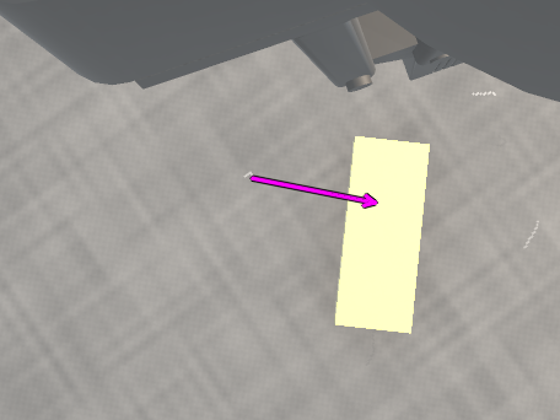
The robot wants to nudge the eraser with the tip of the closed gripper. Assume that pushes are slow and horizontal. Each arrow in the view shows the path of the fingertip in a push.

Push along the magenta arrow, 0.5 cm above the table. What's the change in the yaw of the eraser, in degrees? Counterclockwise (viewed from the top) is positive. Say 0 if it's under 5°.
-30
